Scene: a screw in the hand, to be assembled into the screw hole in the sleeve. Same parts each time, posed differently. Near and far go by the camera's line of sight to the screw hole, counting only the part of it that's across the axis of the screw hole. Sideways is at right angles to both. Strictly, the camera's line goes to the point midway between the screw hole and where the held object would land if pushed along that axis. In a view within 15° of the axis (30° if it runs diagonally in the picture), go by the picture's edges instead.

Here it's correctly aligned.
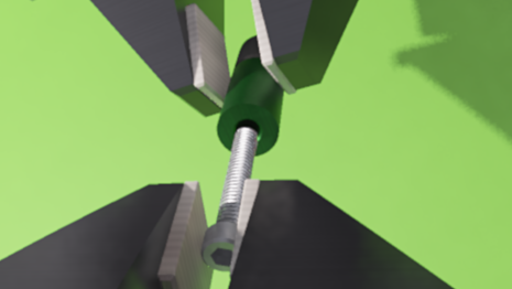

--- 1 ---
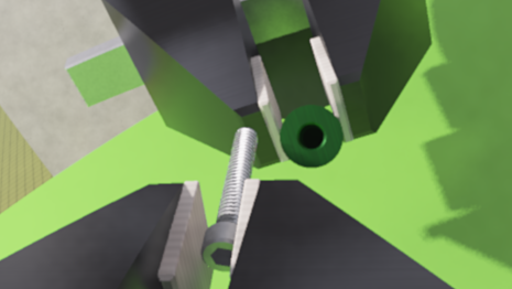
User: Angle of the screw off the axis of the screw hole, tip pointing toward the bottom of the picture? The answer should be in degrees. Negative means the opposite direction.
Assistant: -32.9
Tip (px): (246, 137)
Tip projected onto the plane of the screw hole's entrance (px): (247, 137)
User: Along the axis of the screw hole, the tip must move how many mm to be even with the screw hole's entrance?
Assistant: Hard to tell from nearly end-on: roughly 0 to 8 mm. A side view would help.

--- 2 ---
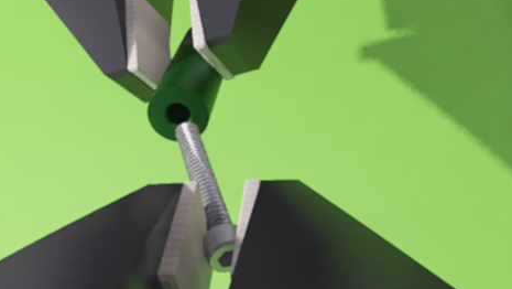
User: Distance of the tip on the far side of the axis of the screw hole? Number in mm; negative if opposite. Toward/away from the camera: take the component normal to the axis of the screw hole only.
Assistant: 1
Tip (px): (186, 131)
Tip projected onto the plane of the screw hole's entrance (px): (189, 123)
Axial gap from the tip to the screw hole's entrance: 3 mm

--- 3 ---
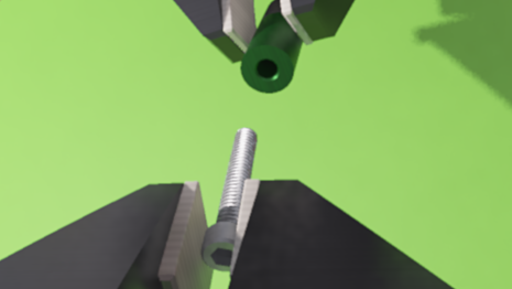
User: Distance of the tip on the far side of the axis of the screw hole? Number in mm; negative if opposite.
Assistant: 2
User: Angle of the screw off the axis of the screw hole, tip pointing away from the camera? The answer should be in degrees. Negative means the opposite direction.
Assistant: 1.8
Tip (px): (246, 137)
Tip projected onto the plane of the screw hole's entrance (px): (267, 77)
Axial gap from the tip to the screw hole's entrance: 22 mm

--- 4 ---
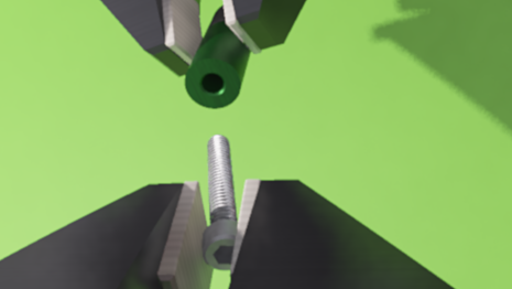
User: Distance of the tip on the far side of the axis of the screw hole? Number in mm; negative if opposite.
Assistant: 3
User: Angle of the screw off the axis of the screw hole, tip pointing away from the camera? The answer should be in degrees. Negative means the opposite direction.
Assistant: 7.3
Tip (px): (218, 144)
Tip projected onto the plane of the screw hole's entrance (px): (230, 101)
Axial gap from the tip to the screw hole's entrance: 15 mm

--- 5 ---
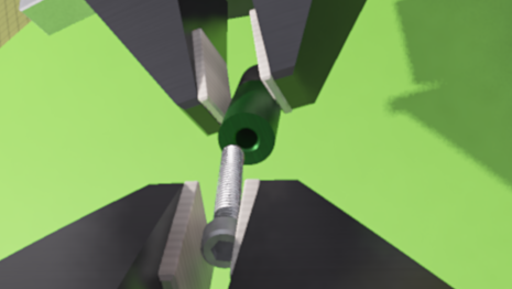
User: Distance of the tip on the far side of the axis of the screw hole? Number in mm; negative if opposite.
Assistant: 0
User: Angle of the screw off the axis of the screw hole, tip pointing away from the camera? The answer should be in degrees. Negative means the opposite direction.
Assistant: 2.5
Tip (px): (232, 155)
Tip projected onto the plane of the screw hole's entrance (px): (239, 135)
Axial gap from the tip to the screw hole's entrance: 9 mm
